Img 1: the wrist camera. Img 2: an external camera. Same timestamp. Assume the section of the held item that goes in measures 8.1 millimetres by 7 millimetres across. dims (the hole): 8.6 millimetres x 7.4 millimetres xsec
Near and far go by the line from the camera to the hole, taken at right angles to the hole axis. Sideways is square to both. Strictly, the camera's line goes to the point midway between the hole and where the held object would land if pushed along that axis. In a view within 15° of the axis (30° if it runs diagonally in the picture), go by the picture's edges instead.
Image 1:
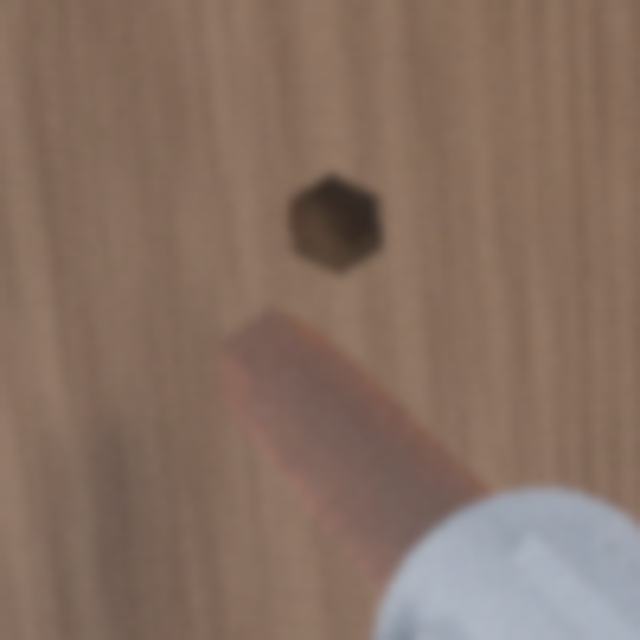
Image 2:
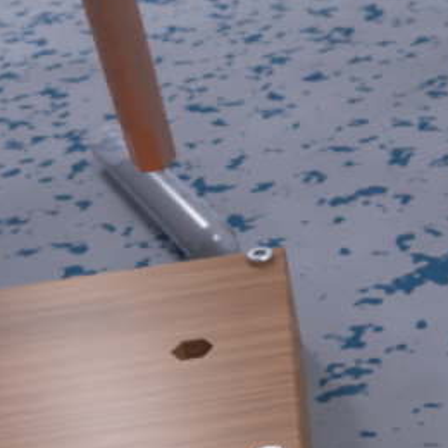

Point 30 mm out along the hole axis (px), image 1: (291, 339)
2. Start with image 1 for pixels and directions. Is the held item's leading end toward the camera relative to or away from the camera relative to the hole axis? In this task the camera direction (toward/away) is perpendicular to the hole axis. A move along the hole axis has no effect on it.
Toward
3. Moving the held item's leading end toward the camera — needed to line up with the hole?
No
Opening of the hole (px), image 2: (192, 349)
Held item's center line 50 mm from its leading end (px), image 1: (515, 628)
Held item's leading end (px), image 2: (154, 160)
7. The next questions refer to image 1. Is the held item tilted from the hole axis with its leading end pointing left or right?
Left
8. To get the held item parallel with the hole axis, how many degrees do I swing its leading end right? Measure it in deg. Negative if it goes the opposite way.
18
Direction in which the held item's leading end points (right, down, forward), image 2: [-0.01, 0.61, 0.79]
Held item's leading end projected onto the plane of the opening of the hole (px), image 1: (334, 208)
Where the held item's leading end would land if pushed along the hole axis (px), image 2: (199, 348)
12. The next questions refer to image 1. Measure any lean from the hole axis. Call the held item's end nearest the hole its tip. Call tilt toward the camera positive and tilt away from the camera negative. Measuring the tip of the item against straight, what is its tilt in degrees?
-11°
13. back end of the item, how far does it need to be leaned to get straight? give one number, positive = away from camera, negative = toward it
+11°
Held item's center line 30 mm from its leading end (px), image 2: (114, 18)
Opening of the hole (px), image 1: (335, 224)
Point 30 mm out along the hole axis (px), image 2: (158, 210)
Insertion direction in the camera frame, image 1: [0.02, -0.41, 0.91]
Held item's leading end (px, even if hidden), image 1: (271, 364)
